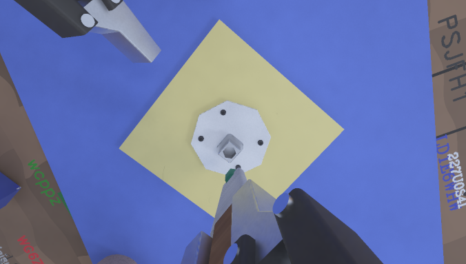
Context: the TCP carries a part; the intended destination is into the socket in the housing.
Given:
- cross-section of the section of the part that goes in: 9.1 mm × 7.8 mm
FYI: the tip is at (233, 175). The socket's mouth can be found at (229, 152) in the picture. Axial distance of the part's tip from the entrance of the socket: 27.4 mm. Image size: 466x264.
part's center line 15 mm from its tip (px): (233, 185)
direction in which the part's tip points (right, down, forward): [-0.02, -0.08, 1.00]
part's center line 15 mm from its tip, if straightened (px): (232, 189)
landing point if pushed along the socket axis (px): (233, 156)

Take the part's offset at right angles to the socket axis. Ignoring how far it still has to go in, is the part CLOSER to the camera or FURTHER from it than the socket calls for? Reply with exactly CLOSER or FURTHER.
FURTHER

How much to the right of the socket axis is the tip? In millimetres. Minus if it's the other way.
3.2

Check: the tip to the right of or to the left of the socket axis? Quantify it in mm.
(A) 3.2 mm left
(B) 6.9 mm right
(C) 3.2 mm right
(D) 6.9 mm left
C

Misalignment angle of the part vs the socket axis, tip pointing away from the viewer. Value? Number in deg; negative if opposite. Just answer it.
7.7

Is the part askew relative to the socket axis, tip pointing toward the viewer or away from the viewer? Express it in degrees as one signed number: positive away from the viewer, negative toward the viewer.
7.7
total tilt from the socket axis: 7.7 deg
